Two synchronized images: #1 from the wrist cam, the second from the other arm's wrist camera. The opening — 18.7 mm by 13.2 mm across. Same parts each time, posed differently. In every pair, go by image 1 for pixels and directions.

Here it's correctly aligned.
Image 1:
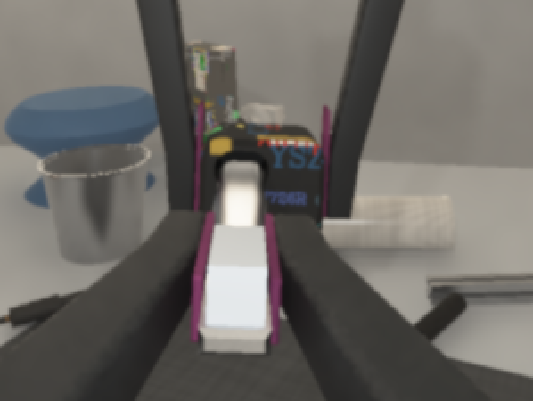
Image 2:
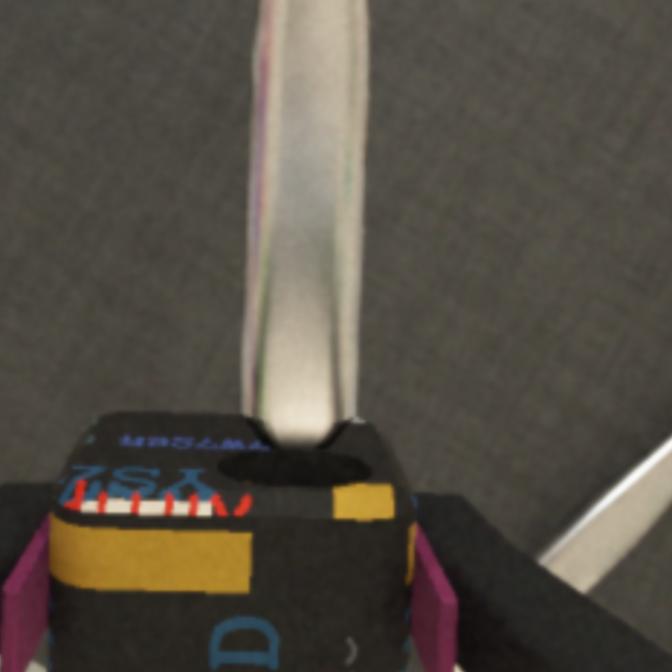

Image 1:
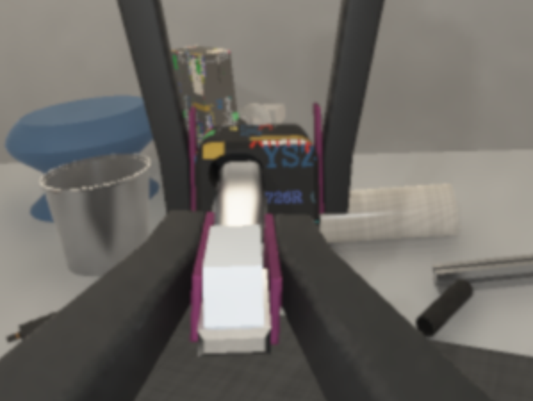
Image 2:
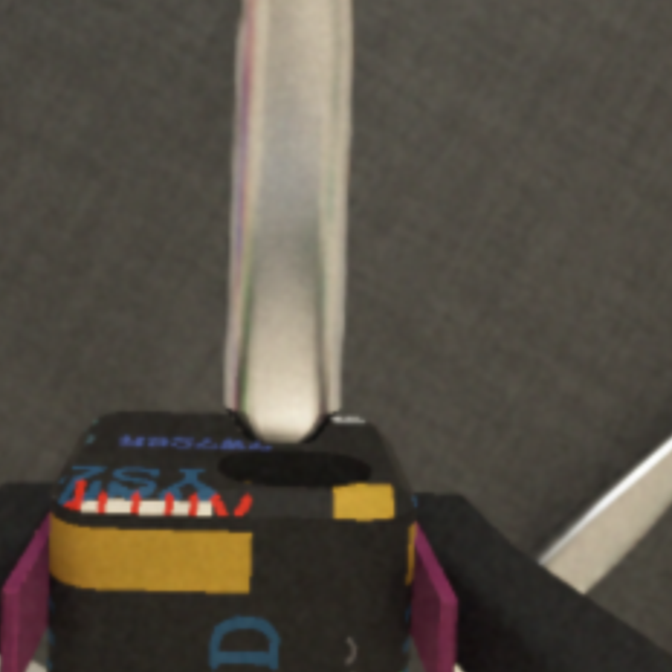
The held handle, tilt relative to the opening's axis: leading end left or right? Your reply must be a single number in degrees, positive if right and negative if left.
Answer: 0

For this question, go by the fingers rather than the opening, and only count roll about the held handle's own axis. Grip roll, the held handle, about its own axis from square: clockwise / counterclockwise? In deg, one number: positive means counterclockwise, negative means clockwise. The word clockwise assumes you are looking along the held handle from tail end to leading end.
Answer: 4

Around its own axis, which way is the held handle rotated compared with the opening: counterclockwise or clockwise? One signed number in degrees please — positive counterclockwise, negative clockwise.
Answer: 0
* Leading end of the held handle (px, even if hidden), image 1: (241, 172)
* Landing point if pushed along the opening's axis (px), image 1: (241, 169)
